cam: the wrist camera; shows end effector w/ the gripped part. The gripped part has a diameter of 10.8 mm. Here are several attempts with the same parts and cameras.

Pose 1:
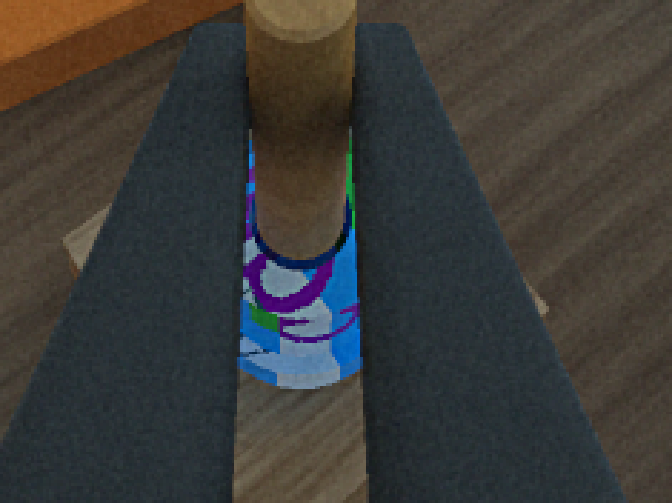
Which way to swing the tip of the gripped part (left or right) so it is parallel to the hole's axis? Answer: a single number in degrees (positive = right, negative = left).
0.1
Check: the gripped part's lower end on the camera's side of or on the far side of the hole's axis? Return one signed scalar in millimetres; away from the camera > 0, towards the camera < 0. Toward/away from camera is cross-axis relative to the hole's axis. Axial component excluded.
0
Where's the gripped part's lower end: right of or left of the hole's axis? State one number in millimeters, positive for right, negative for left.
0
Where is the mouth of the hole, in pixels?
x=300, y=216

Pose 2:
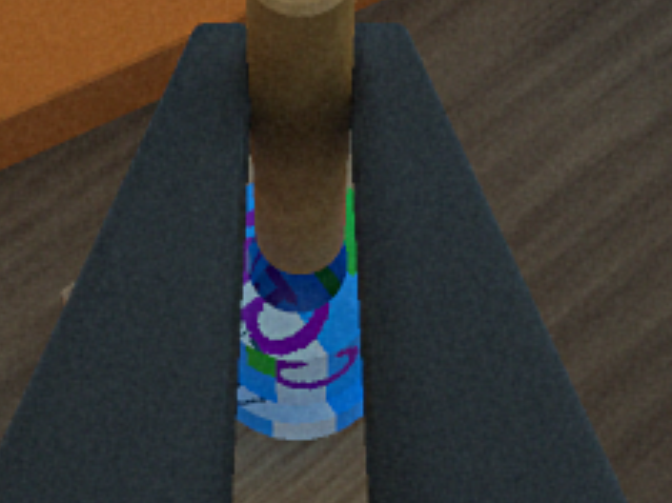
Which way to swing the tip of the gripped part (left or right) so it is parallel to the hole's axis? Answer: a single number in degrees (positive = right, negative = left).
0.0
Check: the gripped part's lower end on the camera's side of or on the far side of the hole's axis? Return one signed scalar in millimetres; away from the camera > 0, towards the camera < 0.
0
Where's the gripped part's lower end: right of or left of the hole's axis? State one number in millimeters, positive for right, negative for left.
0
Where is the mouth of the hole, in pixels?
x=297, y=260

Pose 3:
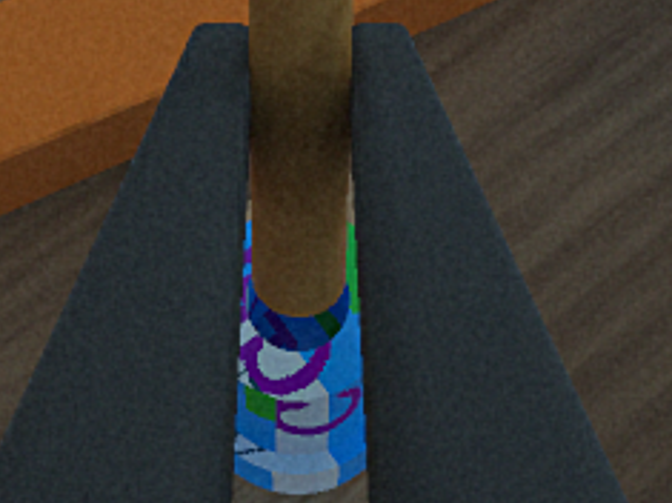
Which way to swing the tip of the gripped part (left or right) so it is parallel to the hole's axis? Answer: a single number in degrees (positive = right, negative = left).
0.2
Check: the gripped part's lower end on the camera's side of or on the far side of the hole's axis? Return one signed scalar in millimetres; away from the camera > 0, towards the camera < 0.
-2
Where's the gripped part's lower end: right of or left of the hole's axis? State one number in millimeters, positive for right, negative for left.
0
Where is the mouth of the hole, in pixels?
x=297, y=297

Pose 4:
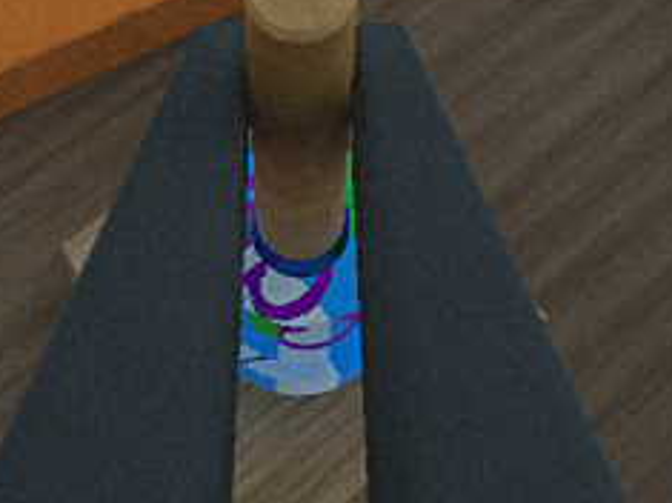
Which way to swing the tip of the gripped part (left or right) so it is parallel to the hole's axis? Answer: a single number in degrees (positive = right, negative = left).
-0.2
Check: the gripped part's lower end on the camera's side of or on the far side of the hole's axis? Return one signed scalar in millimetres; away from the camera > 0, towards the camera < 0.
0
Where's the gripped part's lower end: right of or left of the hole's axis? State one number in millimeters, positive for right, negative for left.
0
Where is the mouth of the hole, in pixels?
x=299, y=223

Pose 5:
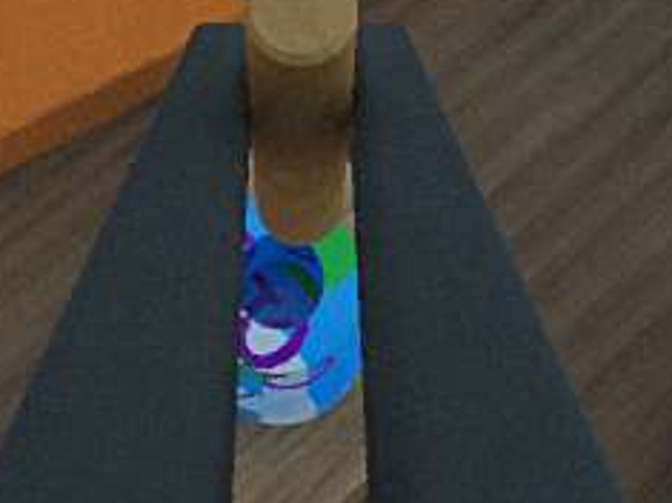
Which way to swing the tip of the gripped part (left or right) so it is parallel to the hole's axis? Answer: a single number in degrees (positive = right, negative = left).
0.0
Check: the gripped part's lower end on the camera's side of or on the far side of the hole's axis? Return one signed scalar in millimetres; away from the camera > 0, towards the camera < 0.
0
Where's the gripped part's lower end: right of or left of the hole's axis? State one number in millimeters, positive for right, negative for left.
3
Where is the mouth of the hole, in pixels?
x=279, y=279

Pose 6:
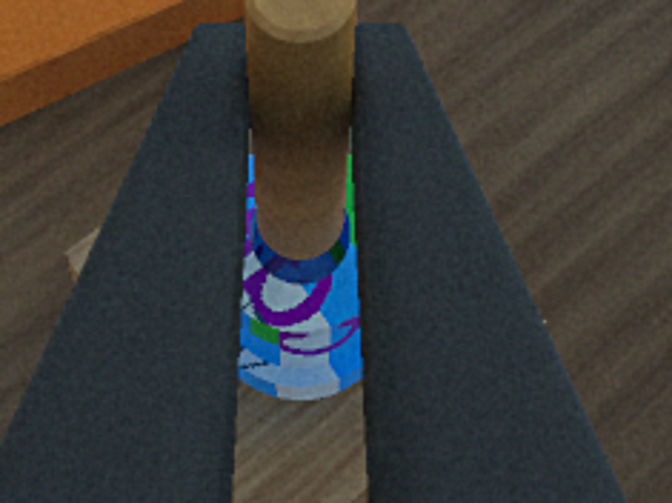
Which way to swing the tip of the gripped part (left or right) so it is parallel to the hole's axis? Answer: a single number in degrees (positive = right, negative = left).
0.0
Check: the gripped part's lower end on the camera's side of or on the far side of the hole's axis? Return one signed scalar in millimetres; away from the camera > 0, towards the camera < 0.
0
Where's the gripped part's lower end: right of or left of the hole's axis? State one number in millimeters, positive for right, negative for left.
0
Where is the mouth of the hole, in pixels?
x=300, y=230

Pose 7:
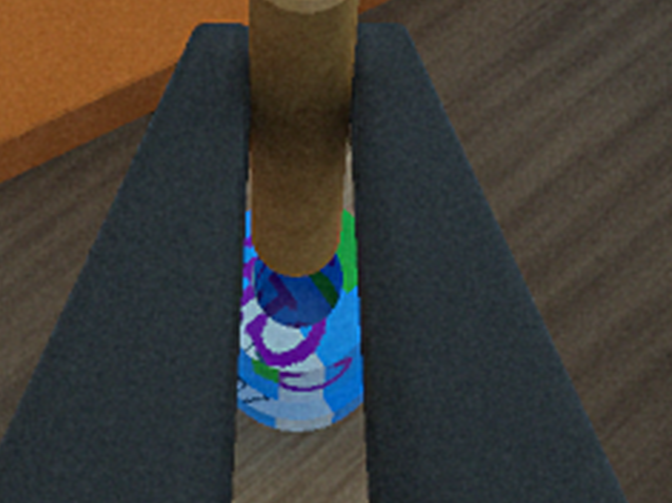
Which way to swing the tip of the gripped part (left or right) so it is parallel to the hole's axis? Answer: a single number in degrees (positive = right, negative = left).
1.1
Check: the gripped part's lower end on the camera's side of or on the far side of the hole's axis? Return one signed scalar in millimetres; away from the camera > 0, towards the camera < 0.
-5
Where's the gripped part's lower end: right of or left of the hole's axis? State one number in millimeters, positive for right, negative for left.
0
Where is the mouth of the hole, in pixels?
x=297, y=278

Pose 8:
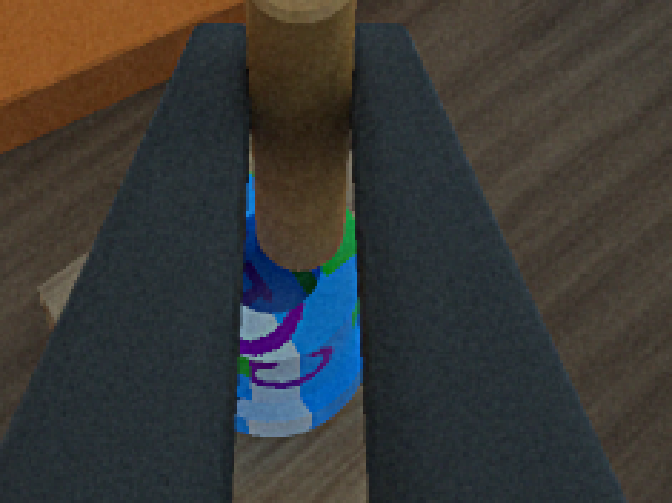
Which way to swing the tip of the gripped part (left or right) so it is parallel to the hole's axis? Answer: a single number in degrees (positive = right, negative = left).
0.0
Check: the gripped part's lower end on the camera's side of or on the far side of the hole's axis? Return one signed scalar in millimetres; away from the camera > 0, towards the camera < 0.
1
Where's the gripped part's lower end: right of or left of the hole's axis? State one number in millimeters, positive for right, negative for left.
4
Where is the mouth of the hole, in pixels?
x=272, y=259
